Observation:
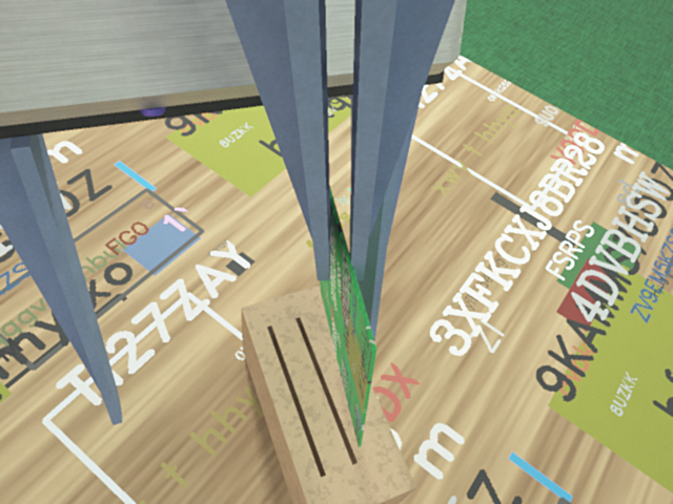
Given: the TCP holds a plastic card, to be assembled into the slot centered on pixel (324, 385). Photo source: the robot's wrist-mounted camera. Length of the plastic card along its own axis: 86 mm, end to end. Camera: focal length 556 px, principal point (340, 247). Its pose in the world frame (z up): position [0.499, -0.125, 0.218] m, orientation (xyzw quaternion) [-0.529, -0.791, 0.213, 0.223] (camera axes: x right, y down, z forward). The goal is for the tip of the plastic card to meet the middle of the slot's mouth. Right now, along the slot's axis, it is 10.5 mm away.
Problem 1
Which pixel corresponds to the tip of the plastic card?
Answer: (339, 364)
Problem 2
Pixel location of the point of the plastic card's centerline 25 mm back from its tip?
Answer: (339, 336)
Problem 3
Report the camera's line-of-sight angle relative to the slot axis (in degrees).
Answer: 22
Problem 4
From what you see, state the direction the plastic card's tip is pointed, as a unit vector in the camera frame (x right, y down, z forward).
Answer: [0.00, 0.51, 0.86]
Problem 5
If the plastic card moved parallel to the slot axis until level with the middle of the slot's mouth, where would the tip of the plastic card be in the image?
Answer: (335, 376)
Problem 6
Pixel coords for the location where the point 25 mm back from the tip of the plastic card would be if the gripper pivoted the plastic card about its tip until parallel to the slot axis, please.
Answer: (350, 330)
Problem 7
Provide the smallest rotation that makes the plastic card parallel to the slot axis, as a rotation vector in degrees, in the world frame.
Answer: [-5, -7, 0]
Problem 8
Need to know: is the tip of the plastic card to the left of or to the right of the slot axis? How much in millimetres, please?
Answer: 2.8 mm right
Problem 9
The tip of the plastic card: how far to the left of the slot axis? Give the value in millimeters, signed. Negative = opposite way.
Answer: -2.8
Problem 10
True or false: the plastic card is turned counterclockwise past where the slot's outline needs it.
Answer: False
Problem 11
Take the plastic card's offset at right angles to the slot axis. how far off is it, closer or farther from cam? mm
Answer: farther, 4.3 mm
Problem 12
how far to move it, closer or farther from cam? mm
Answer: closer, 4.3 mm
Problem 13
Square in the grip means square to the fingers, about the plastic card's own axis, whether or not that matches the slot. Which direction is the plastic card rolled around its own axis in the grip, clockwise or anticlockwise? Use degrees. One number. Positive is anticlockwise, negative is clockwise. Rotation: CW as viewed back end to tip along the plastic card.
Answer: 13
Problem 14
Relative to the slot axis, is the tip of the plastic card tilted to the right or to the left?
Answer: right
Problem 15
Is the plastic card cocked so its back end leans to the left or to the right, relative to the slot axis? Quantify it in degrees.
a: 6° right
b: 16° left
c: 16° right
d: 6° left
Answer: d
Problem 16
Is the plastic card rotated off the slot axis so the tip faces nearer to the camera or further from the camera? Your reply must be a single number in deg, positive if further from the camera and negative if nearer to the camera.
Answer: 6
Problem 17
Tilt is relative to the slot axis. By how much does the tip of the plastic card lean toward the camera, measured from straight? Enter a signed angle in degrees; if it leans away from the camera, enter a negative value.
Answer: -6°
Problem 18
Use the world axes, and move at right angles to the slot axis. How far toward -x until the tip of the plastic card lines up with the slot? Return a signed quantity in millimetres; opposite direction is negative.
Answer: -4.5
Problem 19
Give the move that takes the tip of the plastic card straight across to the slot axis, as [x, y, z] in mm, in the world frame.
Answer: [4.5, -2.4, 0.0]
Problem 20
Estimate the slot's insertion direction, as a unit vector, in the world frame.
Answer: [0.00, 0.00, -1.00]
